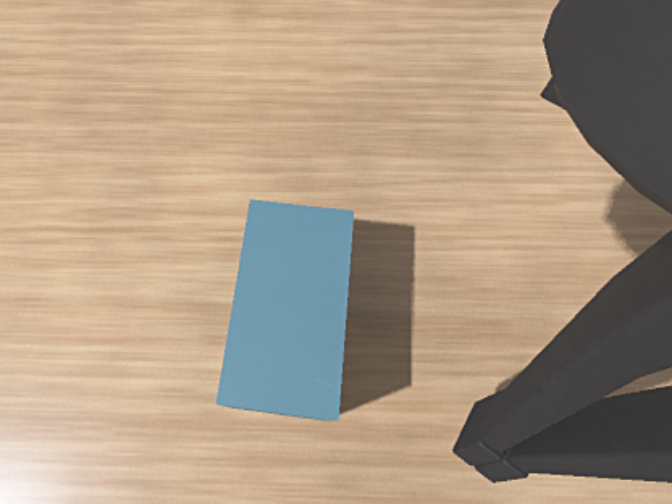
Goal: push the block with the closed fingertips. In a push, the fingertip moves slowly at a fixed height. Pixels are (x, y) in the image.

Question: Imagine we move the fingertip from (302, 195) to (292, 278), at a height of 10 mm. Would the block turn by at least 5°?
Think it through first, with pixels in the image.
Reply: In the image, it goes mostly down.
The center of mass is at (289, 315). Projected to the push's height, it's at (288, 323).
The push's line passes through the center of mass.
Pushing down, through the center of mass, slides it with almost no turn.
Answer: No
